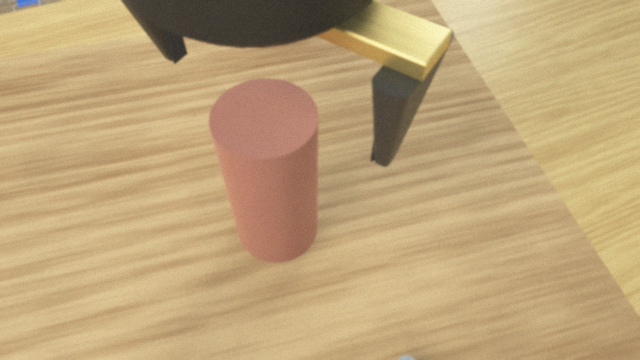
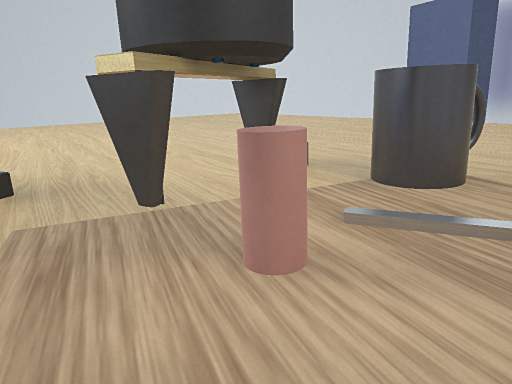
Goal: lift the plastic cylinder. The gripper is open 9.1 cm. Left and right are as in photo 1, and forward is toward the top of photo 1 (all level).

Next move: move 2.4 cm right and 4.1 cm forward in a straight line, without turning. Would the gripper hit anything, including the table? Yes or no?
No
